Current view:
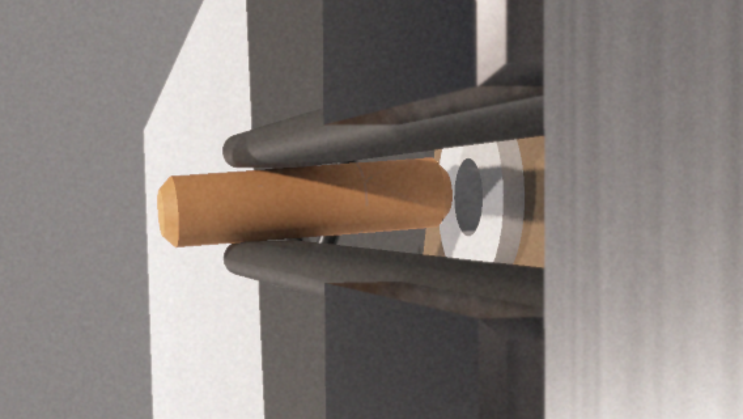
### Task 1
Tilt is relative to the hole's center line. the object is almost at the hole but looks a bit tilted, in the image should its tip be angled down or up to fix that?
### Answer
its tip should be angled down.

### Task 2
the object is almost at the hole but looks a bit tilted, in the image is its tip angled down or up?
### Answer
its tip is angled up.

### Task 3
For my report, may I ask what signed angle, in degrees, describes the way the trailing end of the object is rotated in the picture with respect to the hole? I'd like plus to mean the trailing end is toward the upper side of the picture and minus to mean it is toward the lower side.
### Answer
-3.6°

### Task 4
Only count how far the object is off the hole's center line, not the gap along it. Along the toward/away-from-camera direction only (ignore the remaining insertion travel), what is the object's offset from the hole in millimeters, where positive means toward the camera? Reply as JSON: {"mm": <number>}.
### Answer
{"mm": -3}

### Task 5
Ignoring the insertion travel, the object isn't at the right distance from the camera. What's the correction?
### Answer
Bring it closer to the camera.

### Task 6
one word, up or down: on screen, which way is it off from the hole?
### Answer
up

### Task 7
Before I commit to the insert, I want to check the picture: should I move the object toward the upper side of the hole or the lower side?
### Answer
Move it toward the lower side in the picture.

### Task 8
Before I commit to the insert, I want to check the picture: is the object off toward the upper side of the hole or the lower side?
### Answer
It's off toward the upper side in the picture.
